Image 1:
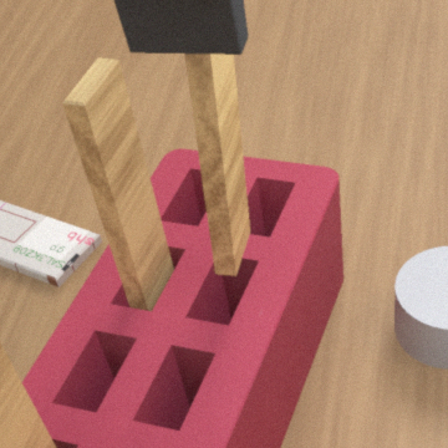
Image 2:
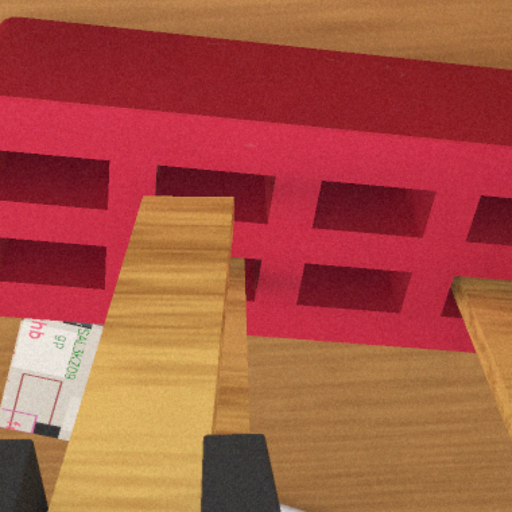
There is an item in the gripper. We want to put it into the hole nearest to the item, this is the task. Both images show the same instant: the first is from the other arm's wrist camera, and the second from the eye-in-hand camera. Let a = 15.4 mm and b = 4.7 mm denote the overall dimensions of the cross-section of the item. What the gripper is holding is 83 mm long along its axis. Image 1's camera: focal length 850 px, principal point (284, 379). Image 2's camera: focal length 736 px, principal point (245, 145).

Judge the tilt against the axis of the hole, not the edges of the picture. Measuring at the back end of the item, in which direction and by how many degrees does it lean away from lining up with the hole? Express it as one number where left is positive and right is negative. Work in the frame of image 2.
+3°
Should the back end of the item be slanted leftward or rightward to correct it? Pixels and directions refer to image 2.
It should be slanted rightward.
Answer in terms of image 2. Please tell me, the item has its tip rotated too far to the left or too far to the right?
Too far to the right.
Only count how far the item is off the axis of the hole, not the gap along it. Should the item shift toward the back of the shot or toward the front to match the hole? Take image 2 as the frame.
Toward the back
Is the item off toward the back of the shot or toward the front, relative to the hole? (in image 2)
Toward the front
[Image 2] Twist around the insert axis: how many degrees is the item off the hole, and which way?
8°, counterclockwise
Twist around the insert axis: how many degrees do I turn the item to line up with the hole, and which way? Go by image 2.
8°, clockwise
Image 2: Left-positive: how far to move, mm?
-4.2 mm
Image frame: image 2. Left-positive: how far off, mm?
4.2 mm
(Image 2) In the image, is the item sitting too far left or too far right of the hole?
Left
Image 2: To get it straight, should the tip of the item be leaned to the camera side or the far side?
Lean it 2° to the camera side.
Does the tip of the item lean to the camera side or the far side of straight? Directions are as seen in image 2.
It leans to the far side, by 2°.
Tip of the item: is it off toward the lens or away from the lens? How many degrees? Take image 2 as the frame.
Away from the lens, 2°
